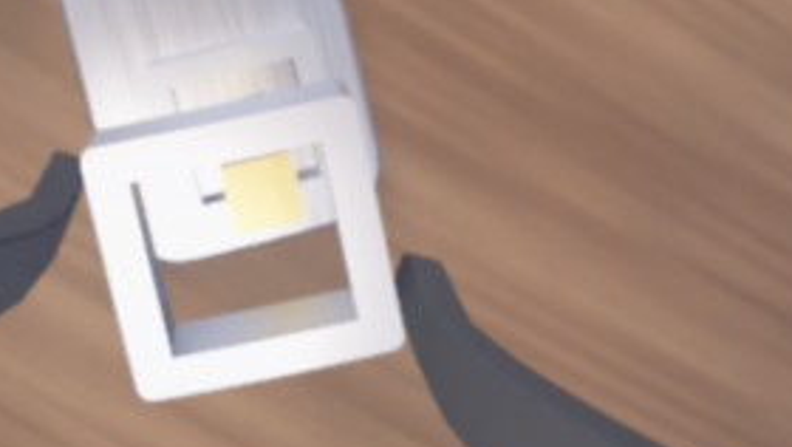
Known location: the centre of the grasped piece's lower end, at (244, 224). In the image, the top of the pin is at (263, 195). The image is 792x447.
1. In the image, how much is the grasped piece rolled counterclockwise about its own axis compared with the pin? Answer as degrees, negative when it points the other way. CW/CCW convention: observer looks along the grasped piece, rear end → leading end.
-2.0
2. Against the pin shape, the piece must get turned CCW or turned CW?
CCW
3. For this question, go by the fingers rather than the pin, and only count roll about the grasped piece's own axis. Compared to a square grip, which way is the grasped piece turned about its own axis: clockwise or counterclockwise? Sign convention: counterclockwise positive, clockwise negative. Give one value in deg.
29.7
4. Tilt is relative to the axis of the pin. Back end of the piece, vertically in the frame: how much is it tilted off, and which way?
4.2°, down
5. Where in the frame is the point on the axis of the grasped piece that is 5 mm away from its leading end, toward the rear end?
(244, 240)
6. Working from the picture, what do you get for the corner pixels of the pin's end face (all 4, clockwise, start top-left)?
(219, 170), (290, 151), (307, 219), (237, 237)
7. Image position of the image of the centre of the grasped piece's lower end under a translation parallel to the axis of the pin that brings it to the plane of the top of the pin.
(239, 197)
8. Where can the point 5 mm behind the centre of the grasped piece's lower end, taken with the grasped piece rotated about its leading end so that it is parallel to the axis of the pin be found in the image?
(246, 236)
